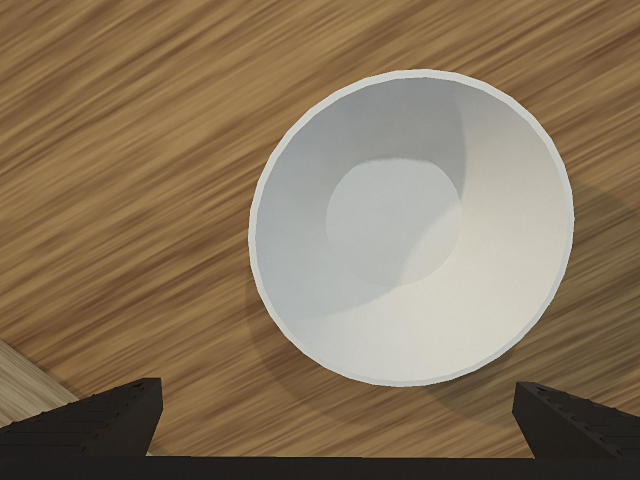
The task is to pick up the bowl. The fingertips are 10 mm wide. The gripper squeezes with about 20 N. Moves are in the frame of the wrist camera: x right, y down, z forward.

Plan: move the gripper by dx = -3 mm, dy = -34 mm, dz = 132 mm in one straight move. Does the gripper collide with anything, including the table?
No

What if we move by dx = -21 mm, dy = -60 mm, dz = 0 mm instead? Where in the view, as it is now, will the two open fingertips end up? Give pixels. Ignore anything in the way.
(86, 178) and (440, 187)
